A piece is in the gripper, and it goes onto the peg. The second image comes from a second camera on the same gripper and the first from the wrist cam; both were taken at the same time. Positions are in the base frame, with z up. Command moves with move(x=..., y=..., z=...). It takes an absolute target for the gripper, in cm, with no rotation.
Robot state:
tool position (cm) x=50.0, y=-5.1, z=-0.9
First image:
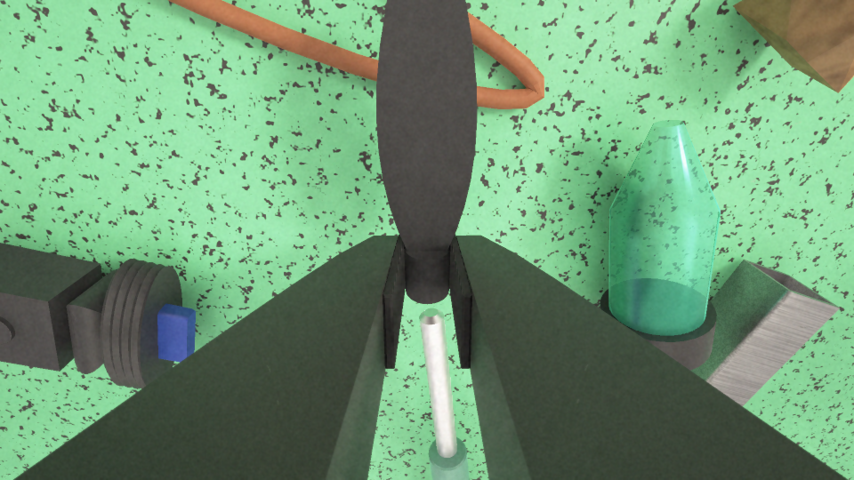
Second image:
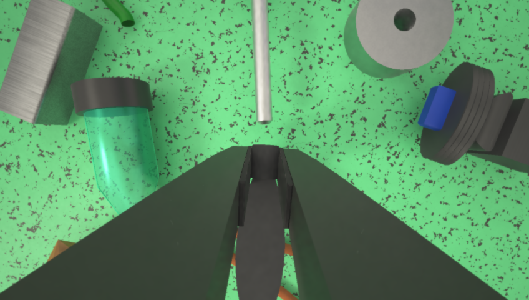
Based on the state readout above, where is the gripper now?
x=50.0, y=-5.1, z=-0.9
